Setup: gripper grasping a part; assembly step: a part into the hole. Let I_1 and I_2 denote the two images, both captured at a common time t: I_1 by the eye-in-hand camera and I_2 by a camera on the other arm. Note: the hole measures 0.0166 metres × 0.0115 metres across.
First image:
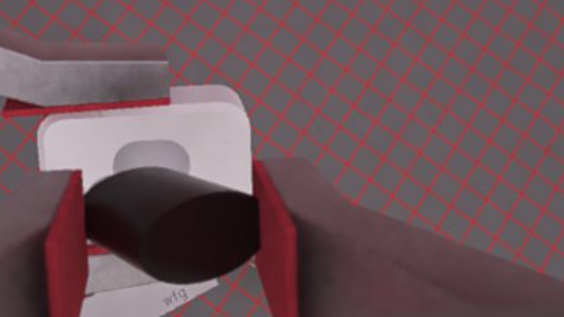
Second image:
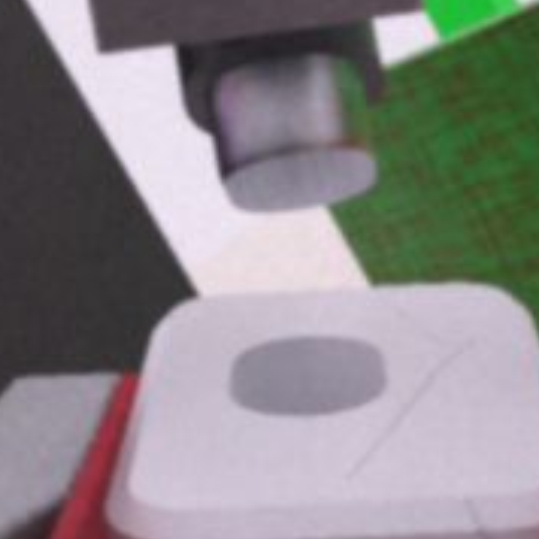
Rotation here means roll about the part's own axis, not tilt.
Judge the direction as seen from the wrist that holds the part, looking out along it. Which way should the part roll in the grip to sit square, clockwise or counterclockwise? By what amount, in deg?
Clockwise, 2°
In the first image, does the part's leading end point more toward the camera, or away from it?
Away
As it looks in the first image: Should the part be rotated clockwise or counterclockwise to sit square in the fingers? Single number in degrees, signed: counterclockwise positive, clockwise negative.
-2
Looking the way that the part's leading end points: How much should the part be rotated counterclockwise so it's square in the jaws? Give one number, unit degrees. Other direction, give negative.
-2
